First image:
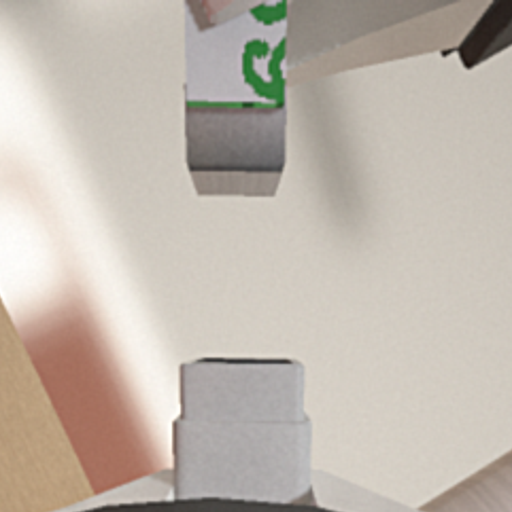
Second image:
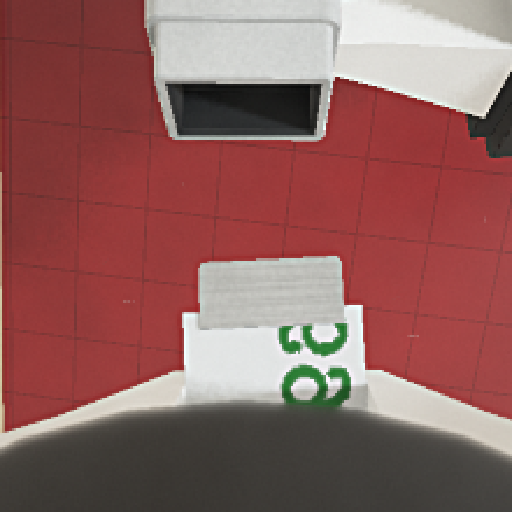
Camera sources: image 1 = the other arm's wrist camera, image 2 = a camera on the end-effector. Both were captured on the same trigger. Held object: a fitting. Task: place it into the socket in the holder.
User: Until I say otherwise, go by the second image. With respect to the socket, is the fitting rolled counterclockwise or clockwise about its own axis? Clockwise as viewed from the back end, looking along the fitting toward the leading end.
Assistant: Counterclockwise

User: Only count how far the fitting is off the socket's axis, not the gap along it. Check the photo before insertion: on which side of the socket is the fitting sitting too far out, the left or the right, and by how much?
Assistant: The right, 4.5 mm

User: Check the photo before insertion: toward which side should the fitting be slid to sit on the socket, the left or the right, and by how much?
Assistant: The left, 4.5 mm

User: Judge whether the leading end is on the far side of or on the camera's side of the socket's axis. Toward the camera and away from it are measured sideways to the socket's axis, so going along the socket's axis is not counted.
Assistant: Far side

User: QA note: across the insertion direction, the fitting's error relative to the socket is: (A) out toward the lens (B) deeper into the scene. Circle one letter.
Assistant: B

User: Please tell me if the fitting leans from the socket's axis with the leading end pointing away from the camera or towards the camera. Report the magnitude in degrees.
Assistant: 0 degrees
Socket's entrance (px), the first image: (244, 360)
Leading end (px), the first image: (236, 185)
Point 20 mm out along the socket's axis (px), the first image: (244, 246)
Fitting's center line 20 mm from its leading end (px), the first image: (235, 47)
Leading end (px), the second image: (270, 272)
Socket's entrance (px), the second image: (245, 111)
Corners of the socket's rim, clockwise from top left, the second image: (171, 86), (315, 87), (310, 133), (182, 133)
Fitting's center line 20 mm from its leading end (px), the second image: (275, 384)
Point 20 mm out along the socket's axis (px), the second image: (245, 219)
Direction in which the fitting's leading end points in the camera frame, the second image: [-0.05, -0.99, 0.11]
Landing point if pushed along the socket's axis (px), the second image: (270, 115)
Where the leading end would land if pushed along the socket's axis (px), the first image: (236, 361)

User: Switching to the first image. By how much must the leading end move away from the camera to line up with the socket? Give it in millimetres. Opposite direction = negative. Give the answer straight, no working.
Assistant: 4.5
